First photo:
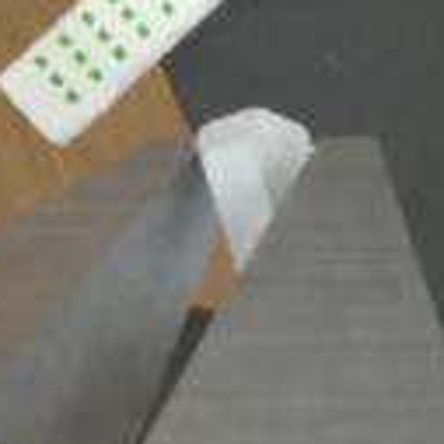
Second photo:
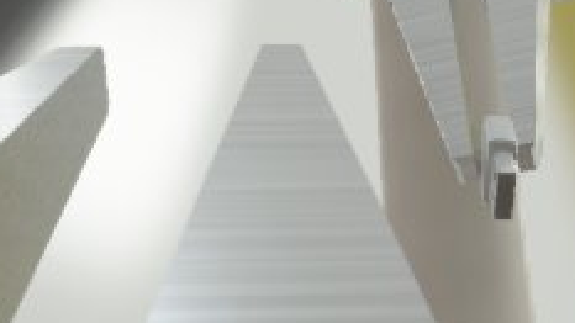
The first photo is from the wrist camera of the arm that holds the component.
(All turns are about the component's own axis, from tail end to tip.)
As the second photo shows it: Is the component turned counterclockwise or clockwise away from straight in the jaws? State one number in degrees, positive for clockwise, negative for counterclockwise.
+18
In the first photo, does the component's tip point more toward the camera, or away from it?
Away
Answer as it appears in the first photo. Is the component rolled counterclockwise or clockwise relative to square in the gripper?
Counterclockwise
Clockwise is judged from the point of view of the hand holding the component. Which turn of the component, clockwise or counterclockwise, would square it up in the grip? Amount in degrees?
Clockwise, 18°
